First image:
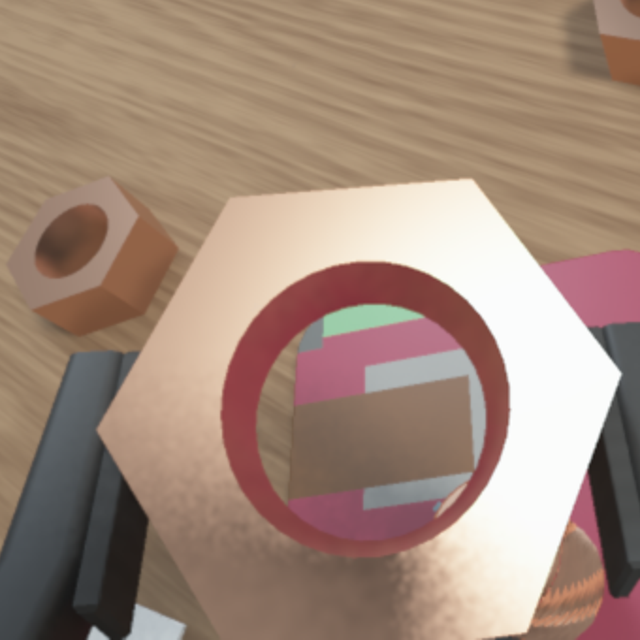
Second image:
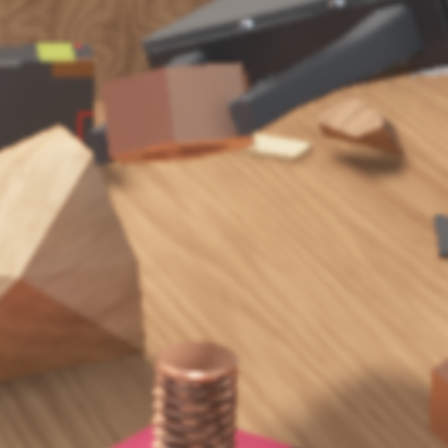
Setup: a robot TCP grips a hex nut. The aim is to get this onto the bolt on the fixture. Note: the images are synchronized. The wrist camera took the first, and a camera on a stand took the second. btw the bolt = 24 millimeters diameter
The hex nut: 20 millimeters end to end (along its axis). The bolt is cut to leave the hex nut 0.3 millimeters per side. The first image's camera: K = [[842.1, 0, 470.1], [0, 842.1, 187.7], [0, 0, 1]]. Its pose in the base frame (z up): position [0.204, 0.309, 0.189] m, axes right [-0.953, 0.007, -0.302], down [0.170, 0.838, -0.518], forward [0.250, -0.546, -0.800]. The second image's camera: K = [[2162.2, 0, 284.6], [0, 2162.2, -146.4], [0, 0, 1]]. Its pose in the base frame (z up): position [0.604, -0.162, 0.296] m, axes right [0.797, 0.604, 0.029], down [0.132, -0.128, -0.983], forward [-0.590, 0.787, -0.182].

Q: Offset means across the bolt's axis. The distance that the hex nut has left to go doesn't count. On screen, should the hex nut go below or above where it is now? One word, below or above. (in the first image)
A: below
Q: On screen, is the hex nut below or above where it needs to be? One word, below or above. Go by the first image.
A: above
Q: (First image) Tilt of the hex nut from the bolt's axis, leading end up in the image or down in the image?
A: Up
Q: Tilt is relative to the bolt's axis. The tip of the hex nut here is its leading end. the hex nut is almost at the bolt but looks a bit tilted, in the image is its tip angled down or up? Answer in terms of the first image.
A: its tip is angled up.
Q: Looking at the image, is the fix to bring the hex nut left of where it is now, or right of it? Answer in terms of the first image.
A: The fix is to bring it left.
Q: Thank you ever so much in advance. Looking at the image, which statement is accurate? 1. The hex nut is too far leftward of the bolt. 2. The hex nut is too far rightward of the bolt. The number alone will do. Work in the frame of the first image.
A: 2
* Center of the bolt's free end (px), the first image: (491, 544)
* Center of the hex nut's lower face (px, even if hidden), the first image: (372, 417)
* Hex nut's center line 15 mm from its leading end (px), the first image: (369, 406)
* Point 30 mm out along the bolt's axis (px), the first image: (429, 504)
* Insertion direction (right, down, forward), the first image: [0.30, 0.52, 0.80]
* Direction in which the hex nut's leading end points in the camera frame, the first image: [-0.09, 0.33, 0.94]
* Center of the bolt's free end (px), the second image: (197, 356)
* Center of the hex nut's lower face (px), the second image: (184, 152)
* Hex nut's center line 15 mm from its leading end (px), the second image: (177, 98)
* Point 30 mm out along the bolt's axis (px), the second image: (199, 255)
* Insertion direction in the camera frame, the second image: [-0.03, 0.98, 0.18]
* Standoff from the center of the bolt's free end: 60 mm
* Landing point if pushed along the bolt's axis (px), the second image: (180, 355)
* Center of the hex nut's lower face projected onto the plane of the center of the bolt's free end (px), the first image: (515, 526)
